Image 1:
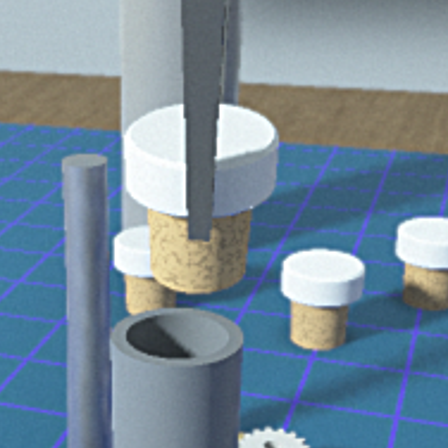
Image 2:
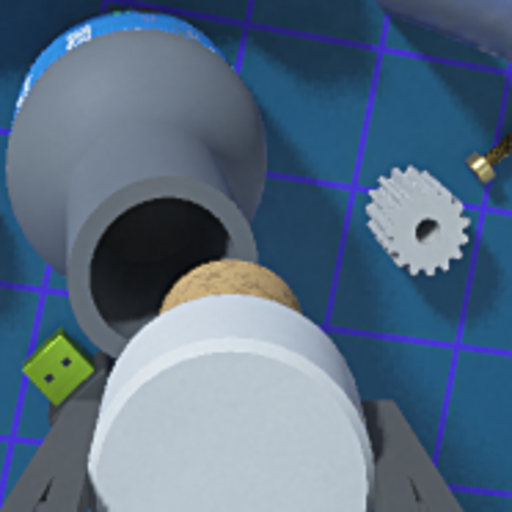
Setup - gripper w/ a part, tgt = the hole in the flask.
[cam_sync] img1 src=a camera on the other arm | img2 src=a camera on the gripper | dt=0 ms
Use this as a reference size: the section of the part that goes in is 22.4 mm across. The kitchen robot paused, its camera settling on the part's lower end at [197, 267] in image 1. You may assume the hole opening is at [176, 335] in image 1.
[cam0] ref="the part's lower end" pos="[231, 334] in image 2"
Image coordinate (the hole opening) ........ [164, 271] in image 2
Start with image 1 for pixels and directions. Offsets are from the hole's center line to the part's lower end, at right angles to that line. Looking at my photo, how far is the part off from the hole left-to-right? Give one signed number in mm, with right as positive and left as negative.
+4.3 mm
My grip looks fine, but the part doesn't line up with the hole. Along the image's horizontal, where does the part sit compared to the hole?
To the right of it.
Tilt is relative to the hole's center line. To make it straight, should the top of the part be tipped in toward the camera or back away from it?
It should be tipped 9 degrees back away from the camera.
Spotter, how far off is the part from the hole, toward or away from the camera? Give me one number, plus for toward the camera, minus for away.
-8.1 mm
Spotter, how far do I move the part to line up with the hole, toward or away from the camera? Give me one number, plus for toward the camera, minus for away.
+8.1 mm
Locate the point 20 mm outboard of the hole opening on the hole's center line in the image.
[178, 252]
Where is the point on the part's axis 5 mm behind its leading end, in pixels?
[198, 248]
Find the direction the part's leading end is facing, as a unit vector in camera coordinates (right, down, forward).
[0.05, 0.80, 0.59]
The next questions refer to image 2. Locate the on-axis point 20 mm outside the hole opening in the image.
[178, 334]
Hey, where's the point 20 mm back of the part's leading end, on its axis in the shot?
[231, 417]
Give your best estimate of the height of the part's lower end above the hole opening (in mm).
13.3
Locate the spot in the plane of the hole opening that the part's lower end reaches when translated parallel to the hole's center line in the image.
[217, 292]
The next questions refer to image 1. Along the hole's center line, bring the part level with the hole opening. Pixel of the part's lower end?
[196, 320]
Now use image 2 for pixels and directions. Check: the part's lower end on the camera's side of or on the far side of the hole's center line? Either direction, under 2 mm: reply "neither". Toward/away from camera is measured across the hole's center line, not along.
far side
